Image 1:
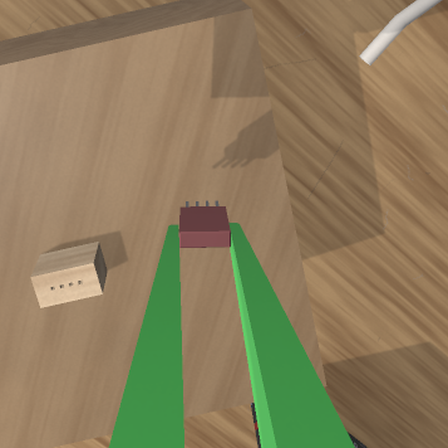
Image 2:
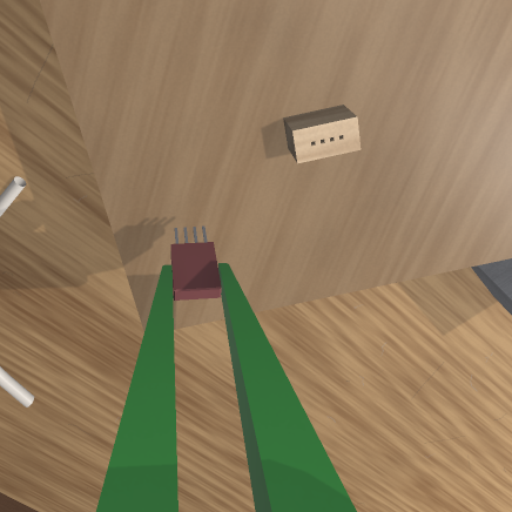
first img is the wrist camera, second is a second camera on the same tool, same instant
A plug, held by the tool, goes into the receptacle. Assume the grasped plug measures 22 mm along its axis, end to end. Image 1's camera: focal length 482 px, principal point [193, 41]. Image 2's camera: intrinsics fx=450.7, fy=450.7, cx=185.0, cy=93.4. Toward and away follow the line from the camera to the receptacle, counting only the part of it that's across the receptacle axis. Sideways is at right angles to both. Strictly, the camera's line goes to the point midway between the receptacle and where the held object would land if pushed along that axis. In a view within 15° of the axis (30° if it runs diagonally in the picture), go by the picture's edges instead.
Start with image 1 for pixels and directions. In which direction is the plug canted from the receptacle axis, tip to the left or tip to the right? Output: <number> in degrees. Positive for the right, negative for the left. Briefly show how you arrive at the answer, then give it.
Tip at [202, 202]
20 mm back along its center line: [204, 236]
If it were straight, that would be at [207, 249]
The difference has a component of 4.6 px to the left
At about 4.52 px/mm, that's 4.6 / 4.52 = 1.0 mm
Its rear end leans asin(1.0 / 20) = 3° that way, so its tip points to the right
Answer: 3
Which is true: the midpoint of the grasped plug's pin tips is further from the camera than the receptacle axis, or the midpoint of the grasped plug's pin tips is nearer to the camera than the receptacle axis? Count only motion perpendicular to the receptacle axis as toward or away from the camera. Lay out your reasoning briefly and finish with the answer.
Image 1: tip at [202, 202], receptacle at [66, 285]
Image 2: tip at [189, 227], receptacle at [327, 140]
Let g be the gap along the axis, d the offset away from image 1's camera, and s the offset to the right in image 1
s ≈ 32.5 mm
In image 1 it looks -26.0 mm out along the axis: 0.63 g + 0.76 d - 0.13 s = -26.0
In image 2 it looks -4.1 mm out along the axis: 0.51 g - 0.55 d - 0.66 s = -4.1
Solving: g = 1.6 mm, d = -30.0 mm
Answer: Nearer
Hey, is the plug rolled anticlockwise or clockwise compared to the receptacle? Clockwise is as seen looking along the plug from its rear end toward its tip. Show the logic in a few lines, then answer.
Across its tip, its midline runs from [186, 202] to [218, 202]
Matched to the receptacle, that would run from [186, 206] to [217, 198]
So it's rolled about 12° clockwise
Answer: Clockwise
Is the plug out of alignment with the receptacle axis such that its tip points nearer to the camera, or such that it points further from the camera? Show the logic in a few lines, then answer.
If it were straight, the plug would be seen about 30° from end-on
It's seen about 21° from end-on
Its rear end leans 30 - 21 = 9° nearer to the camera, so its tip points further from the camera
Answer: Further
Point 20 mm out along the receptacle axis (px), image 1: [47, 345]
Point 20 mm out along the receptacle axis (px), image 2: [358, 176]
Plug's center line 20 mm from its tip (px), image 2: [196, 288]
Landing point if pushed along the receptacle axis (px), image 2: [189, 224]
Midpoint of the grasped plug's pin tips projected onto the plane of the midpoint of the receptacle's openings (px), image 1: [201, 198]
